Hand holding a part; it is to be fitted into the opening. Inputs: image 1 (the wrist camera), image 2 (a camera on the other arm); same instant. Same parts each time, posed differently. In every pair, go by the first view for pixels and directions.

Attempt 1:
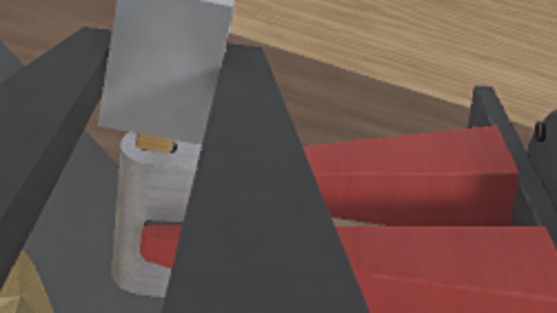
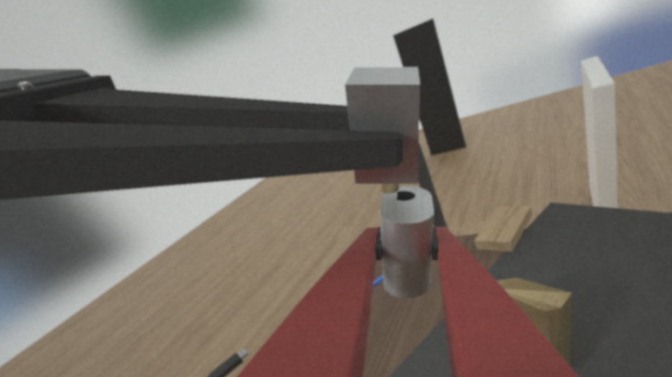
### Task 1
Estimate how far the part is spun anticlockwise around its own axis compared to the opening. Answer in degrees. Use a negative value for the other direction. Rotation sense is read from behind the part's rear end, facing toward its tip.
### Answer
0
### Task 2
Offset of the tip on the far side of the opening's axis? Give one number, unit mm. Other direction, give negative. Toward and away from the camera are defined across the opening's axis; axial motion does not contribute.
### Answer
-5.3
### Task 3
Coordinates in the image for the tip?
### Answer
[154, 146]
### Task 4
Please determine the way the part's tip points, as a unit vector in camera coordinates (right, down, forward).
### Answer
[-0.21, 0.94, 0.27]

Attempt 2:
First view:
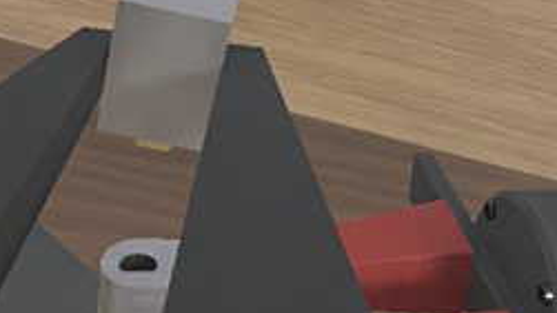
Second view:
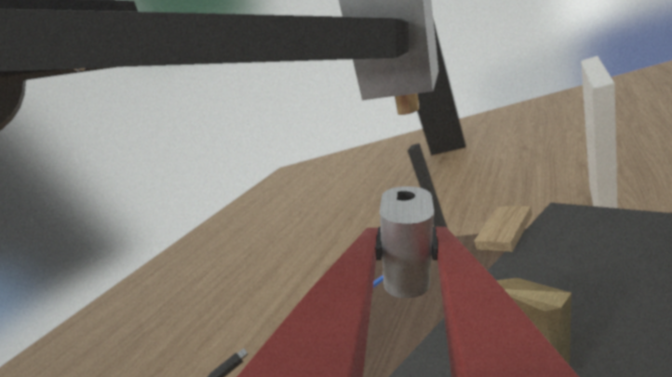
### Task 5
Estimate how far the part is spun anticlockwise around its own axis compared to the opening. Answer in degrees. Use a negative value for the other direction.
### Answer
-8
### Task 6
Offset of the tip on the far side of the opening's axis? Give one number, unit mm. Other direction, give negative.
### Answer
1.1
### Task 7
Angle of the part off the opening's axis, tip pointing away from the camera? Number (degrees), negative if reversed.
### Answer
9
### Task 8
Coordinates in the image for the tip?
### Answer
[153, 142]
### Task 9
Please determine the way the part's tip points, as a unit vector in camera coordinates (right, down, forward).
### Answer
[-0.23, 0.89, 0.40]

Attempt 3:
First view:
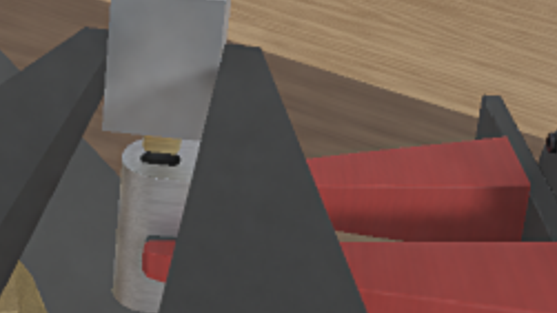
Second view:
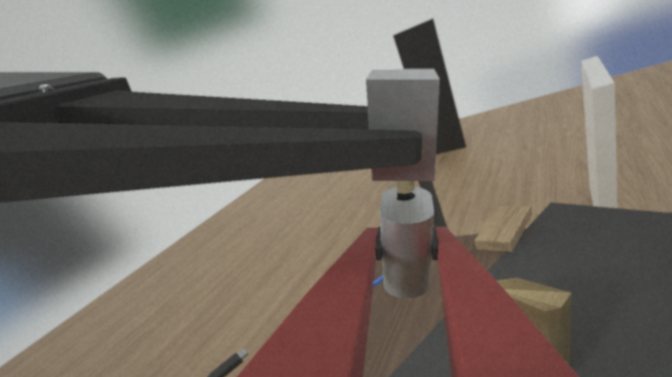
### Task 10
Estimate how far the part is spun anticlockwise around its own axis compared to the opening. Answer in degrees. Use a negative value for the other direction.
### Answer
0
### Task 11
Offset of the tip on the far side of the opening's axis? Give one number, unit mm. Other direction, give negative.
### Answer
0.0
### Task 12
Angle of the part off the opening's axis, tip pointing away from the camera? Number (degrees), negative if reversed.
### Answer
0
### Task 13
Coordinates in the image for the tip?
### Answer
[161, 147]
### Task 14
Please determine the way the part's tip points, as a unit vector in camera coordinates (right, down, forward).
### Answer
[-0.13, 0.95, 0.27]

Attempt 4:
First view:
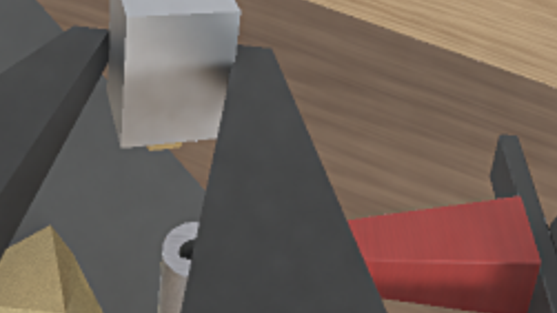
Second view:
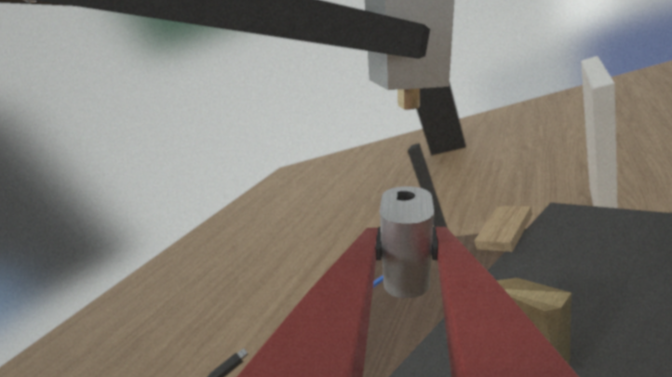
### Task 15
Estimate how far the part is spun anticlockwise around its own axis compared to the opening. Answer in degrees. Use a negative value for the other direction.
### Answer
20
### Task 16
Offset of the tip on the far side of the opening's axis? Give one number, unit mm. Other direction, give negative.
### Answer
2.1
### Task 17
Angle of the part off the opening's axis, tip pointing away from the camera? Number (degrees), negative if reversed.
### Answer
0
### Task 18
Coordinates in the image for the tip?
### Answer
[163, 142]
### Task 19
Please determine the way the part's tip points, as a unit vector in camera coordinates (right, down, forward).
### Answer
[-0.13, 0.89, 0.43]

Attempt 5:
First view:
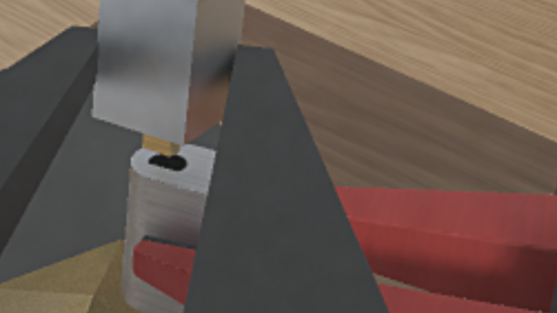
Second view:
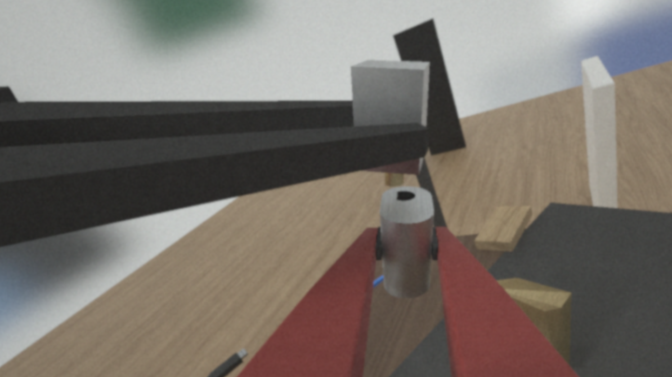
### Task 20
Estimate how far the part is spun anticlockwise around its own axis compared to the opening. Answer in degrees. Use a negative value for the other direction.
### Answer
-7
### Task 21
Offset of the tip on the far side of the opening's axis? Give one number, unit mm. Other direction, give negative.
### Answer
-3.5
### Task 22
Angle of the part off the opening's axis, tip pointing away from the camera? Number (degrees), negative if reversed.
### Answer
-2
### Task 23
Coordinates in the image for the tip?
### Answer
[161, 148]
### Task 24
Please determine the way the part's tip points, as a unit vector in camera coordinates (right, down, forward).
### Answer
[-0.12, 0.96, 0.24]
